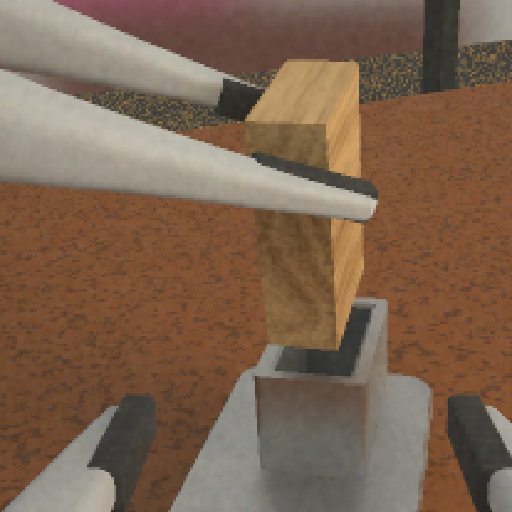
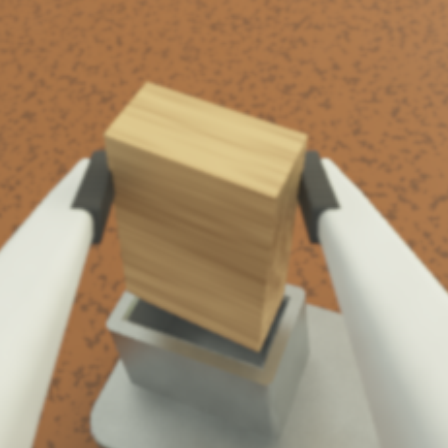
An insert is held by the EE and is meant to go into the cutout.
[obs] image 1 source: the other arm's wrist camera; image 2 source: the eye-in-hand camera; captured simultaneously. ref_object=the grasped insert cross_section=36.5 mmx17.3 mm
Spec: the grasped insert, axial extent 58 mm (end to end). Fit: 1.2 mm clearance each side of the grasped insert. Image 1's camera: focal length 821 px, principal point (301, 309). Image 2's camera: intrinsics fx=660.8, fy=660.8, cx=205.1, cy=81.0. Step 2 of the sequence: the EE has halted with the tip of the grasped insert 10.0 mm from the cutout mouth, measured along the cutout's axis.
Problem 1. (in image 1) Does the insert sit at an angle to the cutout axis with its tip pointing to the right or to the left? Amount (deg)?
Right, 2 deg
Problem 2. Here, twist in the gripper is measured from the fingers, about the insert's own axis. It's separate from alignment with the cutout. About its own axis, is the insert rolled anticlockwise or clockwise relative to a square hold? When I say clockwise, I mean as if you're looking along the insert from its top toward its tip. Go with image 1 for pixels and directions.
Clockwise
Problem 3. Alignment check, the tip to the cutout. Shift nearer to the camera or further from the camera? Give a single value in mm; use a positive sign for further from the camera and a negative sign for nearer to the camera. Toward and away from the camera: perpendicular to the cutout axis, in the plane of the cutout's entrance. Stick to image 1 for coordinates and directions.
2
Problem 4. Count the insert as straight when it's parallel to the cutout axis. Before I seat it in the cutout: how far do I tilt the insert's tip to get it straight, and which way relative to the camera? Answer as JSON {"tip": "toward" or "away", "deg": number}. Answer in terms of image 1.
{"tip": "toward", "deg": 9}
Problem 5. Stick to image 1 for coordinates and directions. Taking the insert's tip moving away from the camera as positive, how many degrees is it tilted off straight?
9°
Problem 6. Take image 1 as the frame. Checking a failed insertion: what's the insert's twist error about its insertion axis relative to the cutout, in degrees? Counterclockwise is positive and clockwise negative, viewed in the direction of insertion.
-2°
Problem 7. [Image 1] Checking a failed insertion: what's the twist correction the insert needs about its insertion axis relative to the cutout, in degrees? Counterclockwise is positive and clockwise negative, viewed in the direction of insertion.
2°
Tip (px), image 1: (318, 304)
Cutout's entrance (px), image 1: (325, 334)
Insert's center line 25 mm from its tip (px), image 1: (313, 221)
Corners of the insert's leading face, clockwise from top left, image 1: (302, 264), (363, 269), (337, 350), (268, 344)
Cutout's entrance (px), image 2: (205, 308)
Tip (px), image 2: (205, 292)
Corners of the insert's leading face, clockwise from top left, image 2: (159, 240), (284, 293), (258, 352), (126, 292)
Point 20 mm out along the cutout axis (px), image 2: (193, 262)
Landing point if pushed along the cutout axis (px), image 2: (211, 315)
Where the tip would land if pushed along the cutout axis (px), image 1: (319, 338)
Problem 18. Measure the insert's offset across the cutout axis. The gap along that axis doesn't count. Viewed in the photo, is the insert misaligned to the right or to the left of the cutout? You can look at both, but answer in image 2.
Right
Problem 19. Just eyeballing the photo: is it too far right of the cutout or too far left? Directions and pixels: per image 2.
It's too far right.
